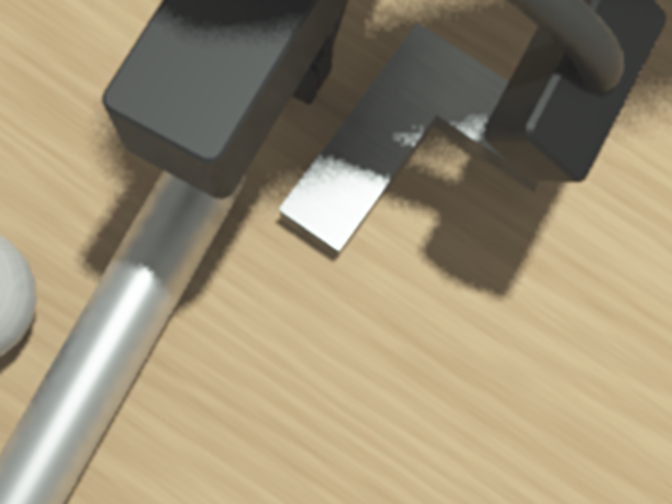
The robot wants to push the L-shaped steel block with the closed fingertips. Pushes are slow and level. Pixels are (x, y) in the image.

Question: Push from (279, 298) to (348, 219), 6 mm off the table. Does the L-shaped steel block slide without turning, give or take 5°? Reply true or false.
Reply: true
